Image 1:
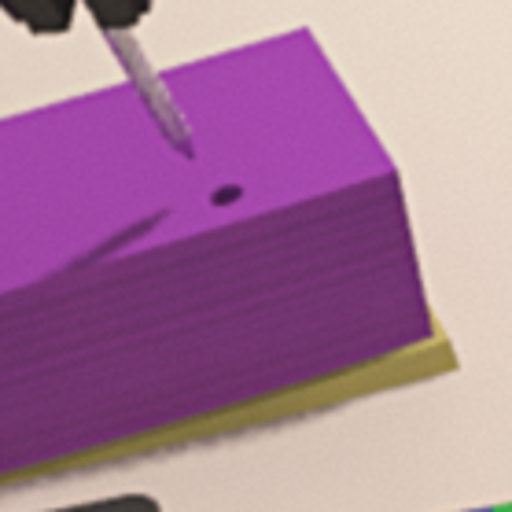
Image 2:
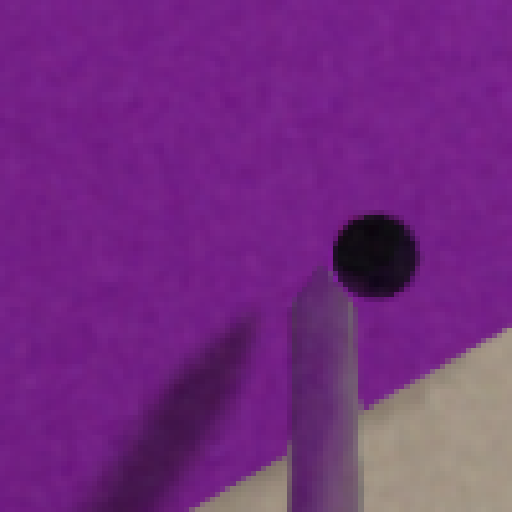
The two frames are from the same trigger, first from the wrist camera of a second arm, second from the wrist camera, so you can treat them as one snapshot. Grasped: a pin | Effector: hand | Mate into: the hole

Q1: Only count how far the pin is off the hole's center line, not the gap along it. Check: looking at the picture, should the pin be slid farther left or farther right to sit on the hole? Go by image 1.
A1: Farther right
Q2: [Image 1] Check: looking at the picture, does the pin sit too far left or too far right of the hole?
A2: Too far left
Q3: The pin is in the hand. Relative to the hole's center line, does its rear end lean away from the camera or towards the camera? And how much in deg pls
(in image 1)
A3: 21° towards
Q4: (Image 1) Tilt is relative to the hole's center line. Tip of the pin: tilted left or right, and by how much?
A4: Right by 10°
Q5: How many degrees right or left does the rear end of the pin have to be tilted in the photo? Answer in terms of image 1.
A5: 10° right.
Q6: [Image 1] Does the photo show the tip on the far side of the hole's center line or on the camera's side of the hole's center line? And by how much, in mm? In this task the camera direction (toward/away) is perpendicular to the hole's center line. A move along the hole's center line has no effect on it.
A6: 1.4 mm to the far side
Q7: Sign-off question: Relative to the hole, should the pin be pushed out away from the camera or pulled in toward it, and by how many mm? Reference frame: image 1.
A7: In toward the camera, 1.4 mm
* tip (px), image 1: (192, 159)
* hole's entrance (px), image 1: (224, 194)
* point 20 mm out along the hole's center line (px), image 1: (196, 89)
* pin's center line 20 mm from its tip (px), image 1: (149, 87)
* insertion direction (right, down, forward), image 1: [0.21, 0.92, 0.35]
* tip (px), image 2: (321, 269)
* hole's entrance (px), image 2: (374, 257)
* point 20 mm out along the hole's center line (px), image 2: (388, 281)
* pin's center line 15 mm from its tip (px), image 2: (323, 386)
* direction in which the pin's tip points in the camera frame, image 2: [-0.02, -0.33, 0.95]
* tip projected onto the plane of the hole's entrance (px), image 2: (319, 261)
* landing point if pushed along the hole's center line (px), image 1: (202, 196)
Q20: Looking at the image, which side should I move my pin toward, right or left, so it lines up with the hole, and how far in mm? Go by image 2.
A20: Right, 3.8 mm
